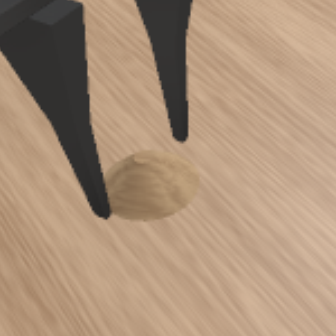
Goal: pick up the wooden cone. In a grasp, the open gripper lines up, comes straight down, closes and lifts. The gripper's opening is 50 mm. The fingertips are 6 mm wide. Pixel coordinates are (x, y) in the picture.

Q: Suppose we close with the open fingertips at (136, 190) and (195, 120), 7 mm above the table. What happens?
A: A finger hits the wooden cone on the way in.
